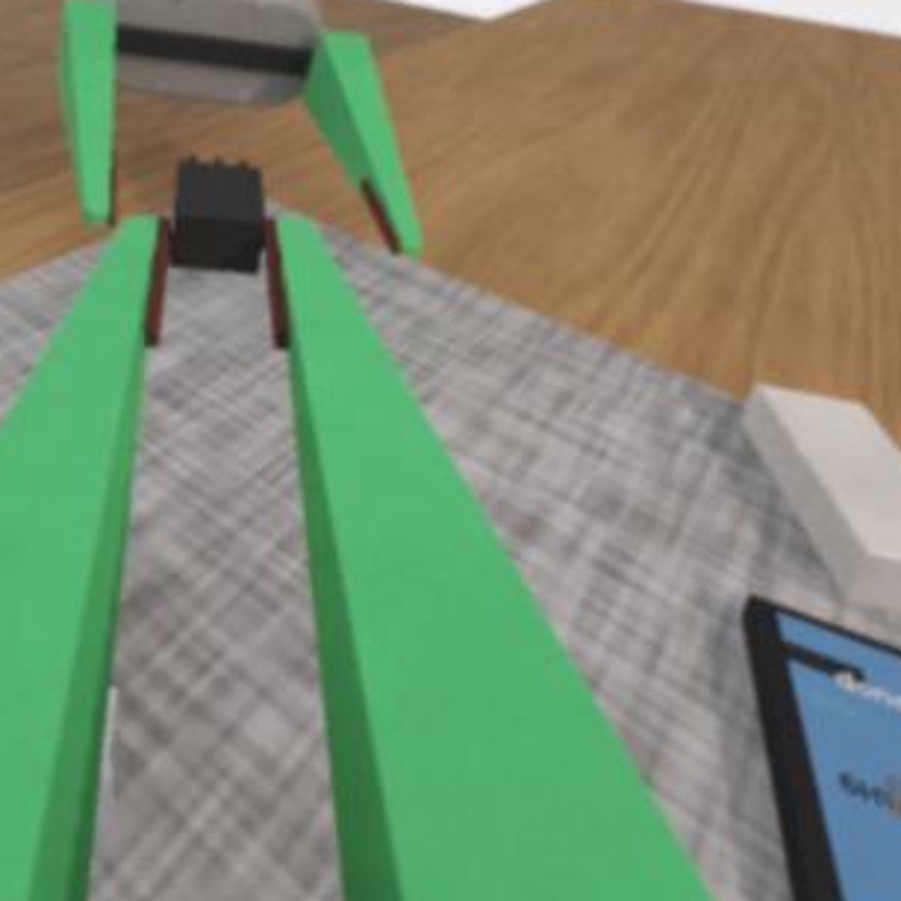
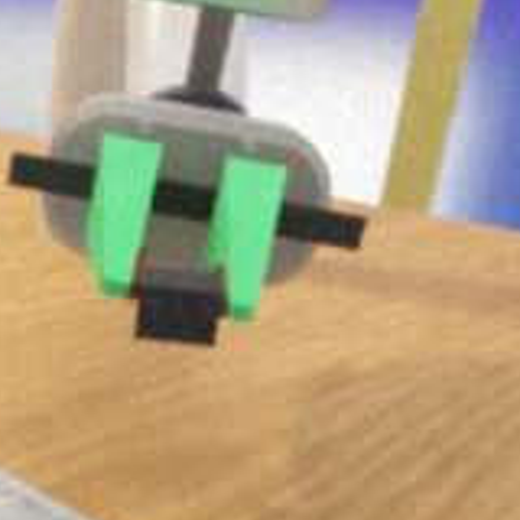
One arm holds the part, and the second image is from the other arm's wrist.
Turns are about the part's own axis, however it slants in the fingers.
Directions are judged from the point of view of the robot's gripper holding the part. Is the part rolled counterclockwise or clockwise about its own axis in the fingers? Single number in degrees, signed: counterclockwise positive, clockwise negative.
-5
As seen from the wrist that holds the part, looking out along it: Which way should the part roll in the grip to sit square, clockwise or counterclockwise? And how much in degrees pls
5° counterclockwise
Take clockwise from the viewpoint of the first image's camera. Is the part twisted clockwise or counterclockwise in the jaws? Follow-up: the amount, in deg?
5° clockwise
